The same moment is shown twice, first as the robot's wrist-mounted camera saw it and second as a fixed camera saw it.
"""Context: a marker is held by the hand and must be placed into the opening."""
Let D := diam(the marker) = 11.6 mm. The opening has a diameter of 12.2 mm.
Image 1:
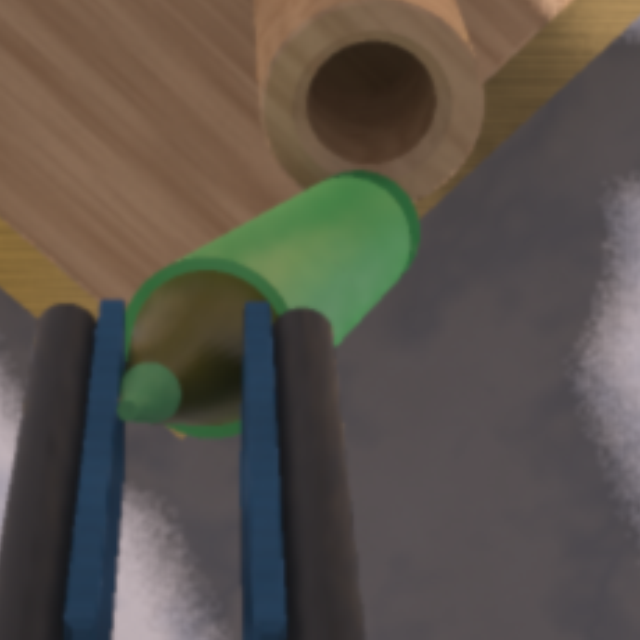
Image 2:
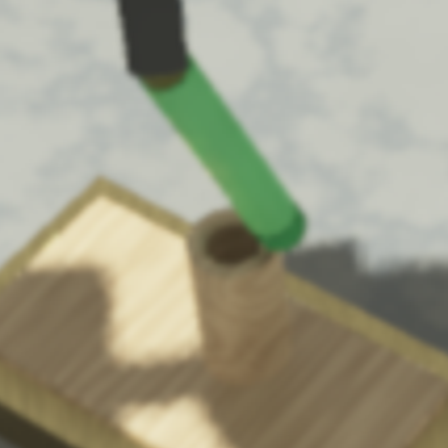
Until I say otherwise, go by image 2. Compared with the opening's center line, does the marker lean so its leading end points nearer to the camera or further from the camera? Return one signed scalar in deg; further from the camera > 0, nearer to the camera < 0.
12.1
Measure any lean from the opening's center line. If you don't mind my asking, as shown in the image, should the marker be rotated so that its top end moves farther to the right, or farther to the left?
Its top end should move 16.0° farther to the right.
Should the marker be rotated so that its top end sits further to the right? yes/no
yes
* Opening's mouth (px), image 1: (372, 108)
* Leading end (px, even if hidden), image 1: (360, 230)
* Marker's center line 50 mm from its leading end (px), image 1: (268, 301)
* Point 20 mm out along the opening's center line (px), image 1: (387, 186)
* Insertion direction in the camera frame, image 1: [0.01, -0.45, 0.89]
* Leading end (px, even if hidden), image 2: (284, 230)
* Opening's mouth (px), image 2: (232, 240)
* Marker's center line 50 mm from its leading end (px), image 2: (204, 121)
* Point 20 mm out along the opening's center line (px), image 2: (224, 178)
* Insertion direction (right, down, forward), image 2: [-0.01, 0.72, 0.69]
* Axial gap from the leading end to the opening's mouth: 1.8 mm
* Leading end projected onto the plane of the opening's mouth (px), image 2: (285, 235)
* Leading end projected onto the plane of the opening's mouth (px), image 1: (359, 223)
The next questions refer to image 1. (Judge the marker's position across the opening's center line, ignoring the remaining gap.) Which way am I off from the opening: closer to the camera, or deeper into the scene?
Deeper into the scene.
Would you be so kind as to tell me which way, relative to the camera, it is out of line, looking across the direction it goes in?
Away from the camera
